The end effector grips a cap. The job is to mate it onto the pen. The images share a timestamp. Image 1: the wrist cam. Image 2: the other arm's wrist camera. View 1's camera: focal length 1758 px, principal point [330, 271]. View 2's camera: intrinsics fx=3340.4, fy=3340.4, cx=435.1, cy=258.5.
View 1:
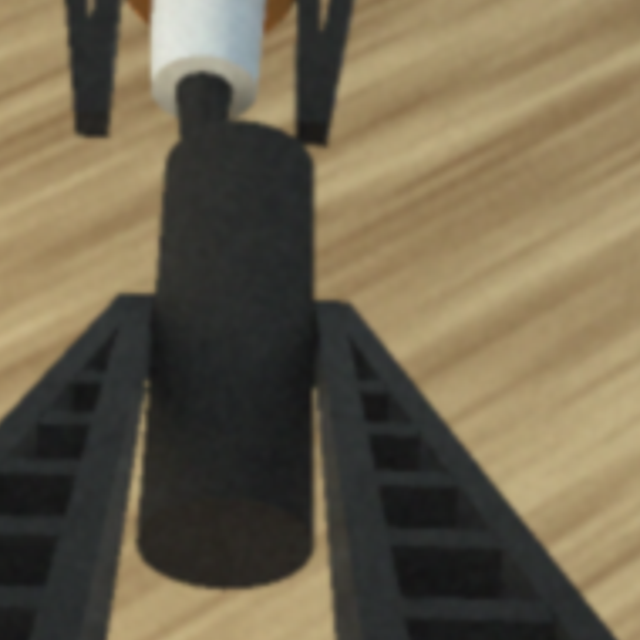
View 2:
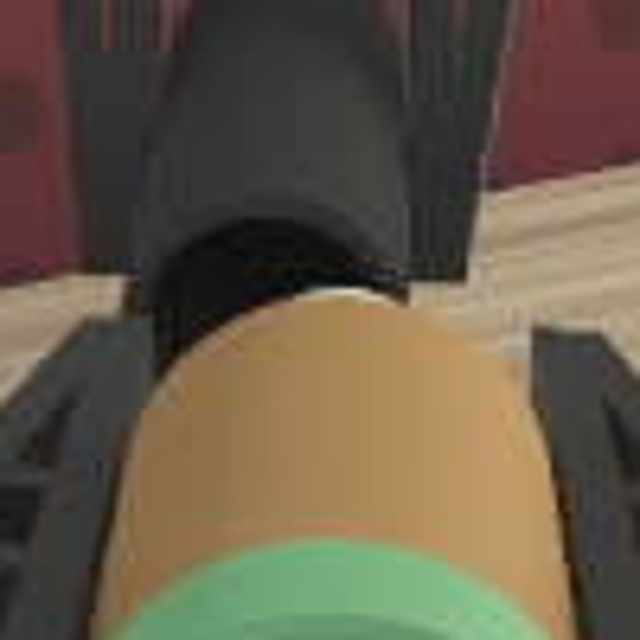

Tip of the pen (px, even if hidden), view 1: [200, 162]
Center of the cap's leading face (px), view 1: [240, 170]
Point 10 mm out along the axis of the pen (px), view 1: [195, 244]
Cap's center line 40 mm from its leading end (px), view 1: [226, 515]
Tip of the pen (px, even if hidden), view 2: [342, 338]
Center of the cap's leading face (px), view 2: [264, 331]
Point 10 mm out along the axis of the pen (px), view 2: [344, 282]
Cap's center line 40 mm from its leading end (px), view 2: [286, 83]
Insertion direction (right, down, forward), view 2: [0.02, 0.28, -0.96]
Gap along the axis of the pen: 1 mm
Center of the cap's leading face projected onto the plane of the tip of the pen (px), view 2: [264, 336]
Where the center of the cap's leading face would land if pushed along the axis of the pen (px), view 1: [240, 164]

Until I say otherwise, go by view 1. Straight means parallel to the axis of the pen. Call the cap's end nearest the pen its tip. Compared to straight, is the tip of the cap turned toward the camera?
No
